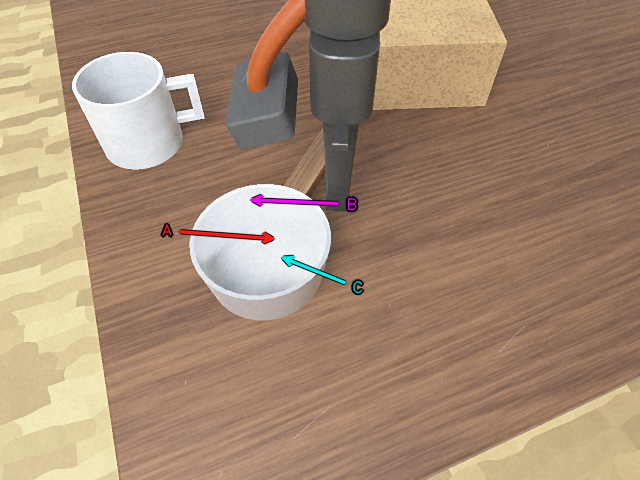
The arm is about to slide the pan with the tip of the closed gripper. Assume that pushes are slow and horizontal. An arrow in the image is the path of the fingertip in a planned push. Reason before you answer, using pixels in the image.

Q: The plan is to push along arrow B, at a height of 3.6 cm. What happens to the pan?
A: Center of mass: (269, 249)
Path: (337, 203) to (253, 199)
Looking along the push, its line passes 4.1 cm right of the center of mass.
Pushing on the right turns it counterclockwise.
Answer: It slides, and turns counterclockwise by about 35° (seen from above).
